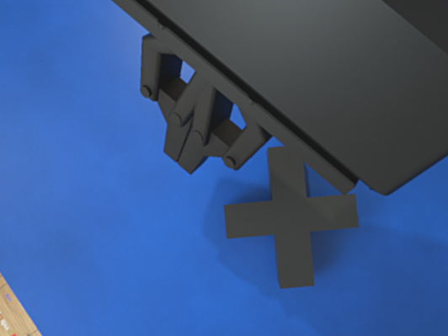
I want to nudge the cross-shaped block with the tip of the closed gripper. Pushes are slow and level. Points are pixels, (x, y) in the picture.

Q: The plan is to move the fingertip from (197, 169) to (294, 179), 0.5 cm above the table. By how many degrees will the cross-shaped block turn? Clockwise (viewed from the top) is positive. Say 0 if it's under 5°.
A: 43
